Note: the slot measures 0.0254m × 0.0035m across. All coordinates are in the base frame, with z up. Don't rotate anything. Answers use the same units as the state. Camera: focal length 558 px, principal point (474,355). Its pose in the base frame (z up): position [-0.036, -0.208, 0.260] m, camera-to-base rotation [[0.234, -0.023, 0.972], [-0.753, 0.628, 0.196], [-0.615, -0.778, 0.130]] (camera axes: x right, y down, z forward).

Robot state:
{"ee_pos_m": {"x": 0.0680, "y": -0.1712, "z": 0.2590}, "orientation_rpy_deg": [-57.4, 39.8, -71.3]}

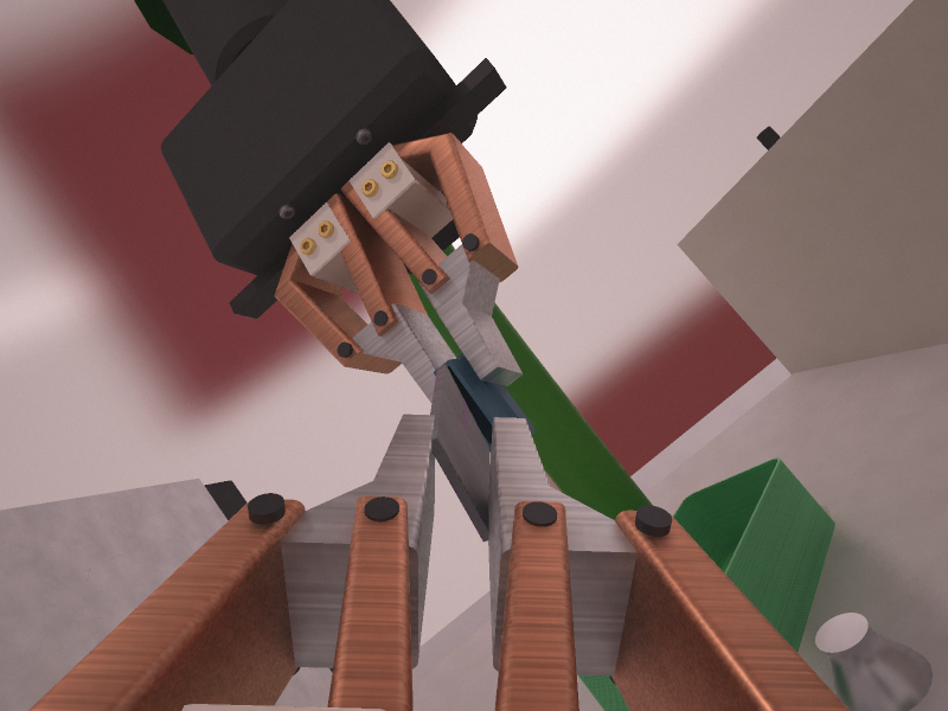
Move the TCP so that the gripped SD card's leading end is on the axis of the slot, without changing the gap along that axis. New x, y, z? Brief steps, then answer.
Now at {"x": 0.0680, "y": -0.1712, "z": 0.2590}
Move by {"x": 0.0002, "y": 0.0032, "z": -0.0001}
x: 0.0680 + 0.0002 = 0.0682
y: -0.1712 + 0.0032 = -0.1680
z: 0.2590 - 0.0001 = 0.2589
=> {"x": 0.0682, "y": -0.1680, "z": 0.2589}
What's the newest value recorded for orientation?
[-57.4, 39.8, -71.3]
